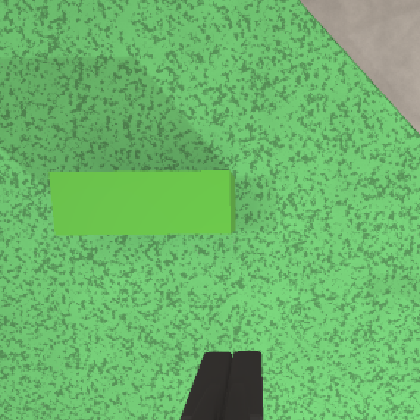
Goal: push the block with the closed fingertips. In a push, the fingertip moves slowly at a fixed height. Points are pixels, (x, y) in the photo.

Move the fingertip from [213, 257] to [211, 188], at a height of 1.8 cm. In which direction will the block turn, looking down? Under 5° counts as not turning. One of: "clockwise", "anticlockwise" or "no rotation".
anticlockwise

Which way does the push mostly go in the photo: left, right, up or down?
up
